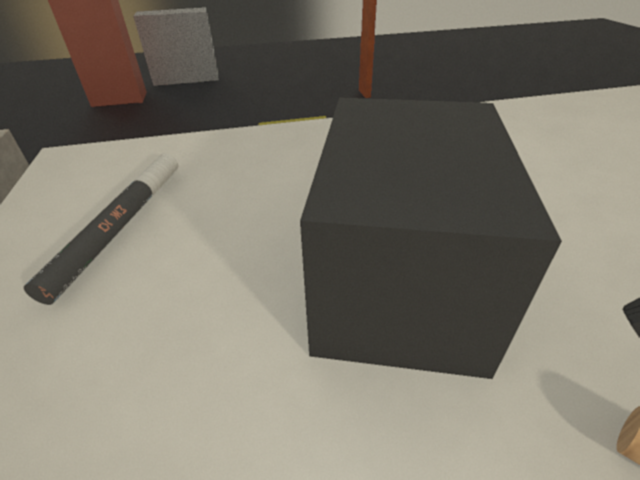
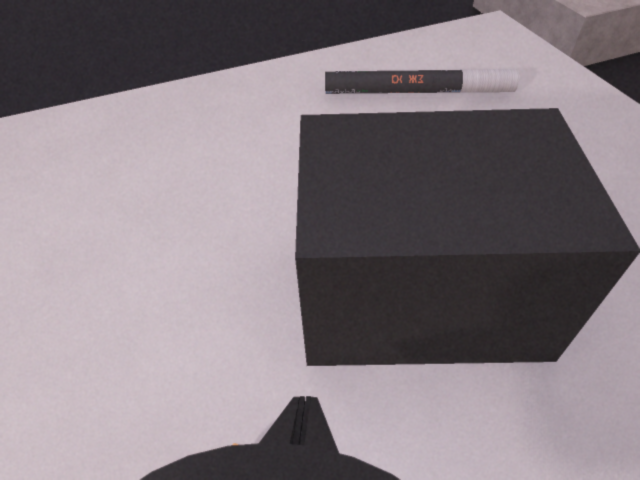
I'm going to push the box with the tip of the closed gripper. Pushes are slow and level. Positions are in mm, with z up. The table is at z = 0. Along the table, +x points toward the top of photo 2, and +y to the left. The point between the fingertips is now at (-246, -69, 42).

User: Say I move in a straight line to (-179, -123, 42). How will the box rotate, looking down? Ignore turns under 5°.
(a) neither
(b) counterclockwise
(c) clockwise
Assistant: a

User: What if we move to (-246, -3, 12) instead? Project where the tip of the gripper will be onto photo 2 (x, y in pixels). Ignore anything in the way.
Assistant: (138, 441)

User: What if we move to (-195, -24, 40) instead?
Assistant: (197, 291)
